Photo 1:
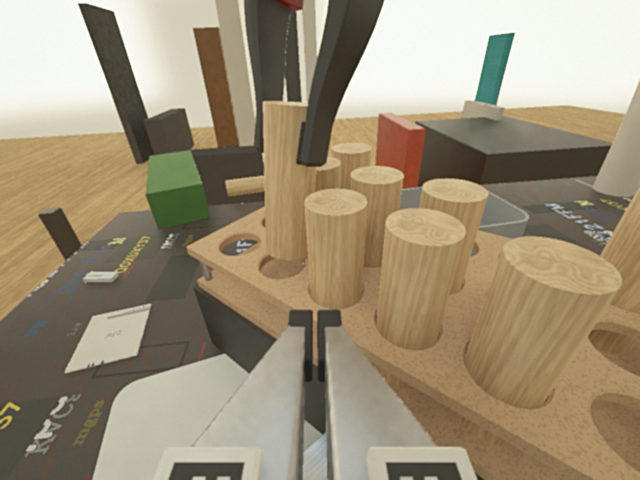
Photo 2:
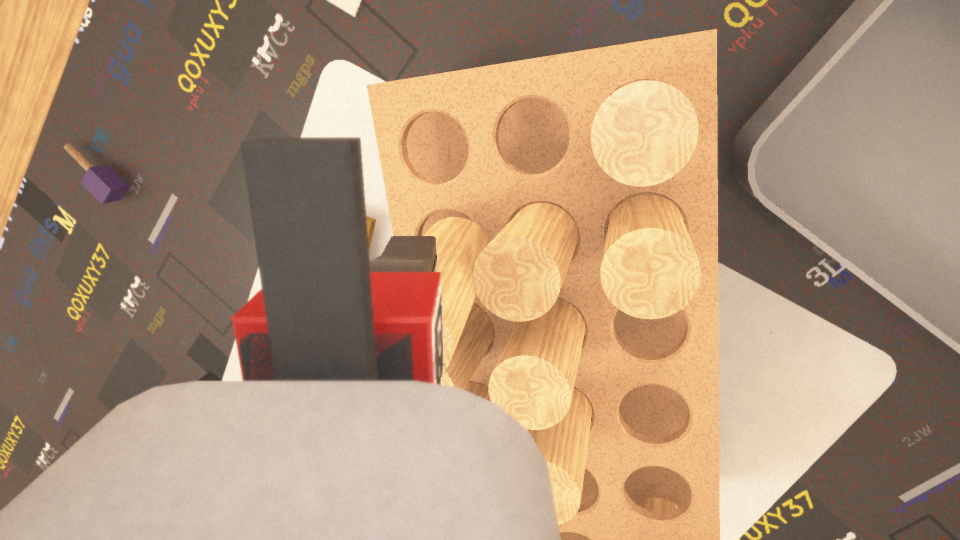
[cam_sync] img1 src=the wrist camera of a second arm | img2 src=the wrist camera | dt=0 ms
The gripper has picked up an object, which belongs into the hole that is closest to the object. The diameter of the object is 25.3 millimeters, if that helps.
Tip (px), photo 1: (288, 247)
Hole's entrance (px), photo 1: (282, 262)
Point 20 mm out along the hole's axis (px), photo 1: (278, 232)
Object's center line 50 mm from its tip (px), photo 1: (290, 157)
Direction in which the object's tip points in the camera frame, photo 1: [-0.06, 0.89, 0.45]
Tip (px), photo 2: (456, 250)
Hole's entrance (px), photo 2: (448, 244)
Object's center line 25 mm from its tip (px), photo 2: (442, 273)
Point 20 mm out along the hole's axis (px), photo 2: (430, 259)
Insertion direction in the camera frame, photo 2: [0.26, -0.30, 0.92]
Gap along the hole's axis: 7.1 mm
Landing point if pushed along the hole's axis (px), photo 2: (462, 245)
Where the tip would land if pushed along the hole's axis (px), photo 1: (289, 258)

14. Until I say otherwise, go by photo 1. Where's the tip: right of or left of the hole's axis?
Right

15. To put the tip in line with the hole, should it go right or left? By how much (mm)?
Left, 4.6 mm

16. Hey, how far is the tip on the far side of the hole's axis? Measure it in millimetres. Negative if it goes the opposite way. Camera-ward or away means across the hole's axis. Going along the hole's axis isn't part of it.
+3.4

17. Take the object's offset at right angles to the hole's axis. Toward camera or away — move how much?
3.4 mm toward the camera.

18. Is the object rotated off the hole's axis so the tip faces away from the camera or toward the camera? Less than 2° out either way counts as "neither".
Toward

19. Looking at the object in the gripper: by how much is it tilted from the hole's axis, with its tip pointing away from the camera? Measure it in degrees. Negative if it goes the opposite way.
-3.1

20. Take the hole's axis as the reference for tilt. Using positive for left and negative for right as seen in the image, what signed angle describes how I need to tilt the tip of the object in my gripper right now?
-6.4°

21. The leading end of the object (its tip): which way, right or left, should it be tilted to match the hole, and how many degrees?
Right, 6.4°
